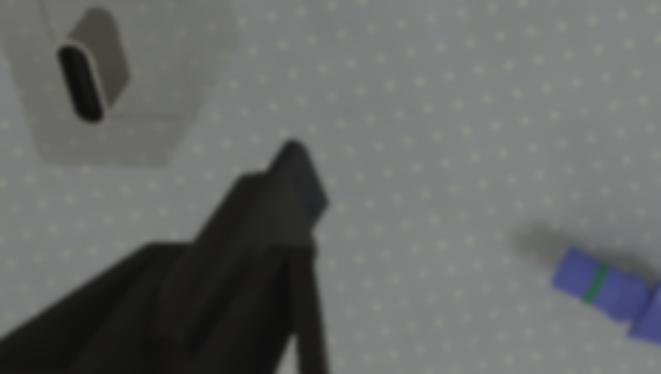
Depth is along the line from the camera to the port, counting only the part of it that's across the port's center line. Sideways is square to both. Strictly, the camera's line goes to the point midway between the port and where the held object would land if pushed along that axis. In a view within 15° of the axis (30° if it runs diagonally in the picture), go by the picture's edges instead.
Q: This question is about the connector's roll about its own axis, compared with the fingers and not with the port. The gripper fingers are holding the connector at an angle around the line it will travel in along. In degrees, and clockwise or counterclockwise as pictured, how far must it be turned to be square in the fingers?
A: 11 degrees, clockwise

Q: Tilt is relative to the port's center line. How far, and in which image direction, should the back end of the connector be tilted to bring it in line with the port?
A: 5° to the right

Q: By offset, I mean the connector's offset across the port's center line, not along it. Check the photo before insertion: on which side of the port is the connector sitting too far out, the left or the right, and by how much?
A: The right, 22 mm

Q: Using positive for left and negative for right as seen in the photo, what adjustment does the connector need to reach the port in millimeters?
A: +22 mm

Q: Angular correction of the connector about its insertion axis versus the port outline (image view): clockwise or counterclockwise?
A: clockwise

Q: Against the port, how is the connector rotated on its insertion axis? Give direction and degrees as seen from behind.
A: Anticlockwise 11°

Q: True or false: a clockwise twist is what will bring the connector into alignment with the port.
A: True
